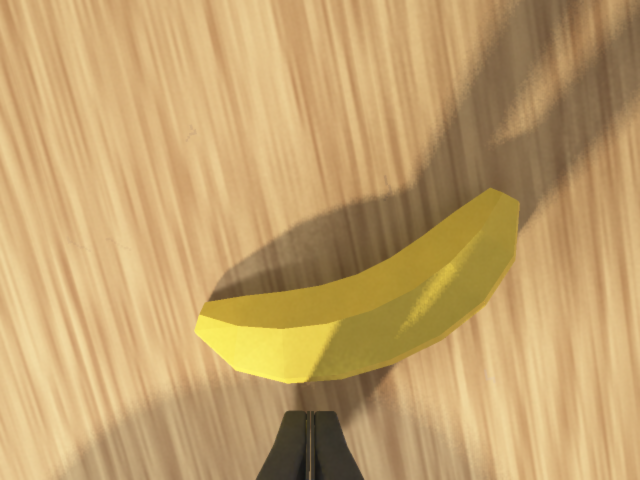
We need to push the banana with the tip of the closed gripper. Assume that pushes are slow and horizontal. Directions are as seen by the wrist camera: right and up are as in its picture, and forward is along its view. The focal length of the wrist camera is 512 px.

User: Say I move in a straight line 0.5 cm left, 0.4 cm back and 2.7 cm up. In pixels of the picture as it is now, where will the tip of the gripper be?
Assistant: (291, 348)

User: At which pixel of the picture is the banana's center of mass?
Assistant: (369, 306)

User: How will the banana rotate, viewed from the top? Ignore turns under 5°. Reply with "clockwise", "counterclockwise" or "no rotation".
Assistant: clockwise
